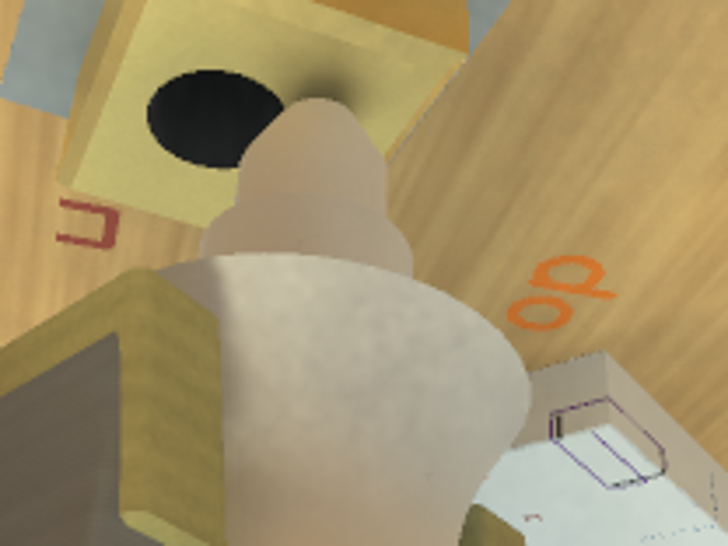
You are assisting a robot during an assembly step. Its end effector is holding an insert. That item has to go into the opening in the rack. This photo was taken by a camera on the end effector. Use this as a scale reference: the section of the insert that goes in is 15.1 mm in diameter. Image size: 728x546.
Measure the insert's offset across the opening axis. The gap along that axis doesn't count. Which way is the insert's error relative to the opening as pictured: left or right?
Right
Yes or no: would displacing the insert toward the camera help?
No
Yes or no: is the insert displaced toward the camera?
Yes
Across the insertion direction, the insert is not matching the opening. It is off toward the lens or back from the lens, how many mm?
Toward the lens, 2.0 mm.
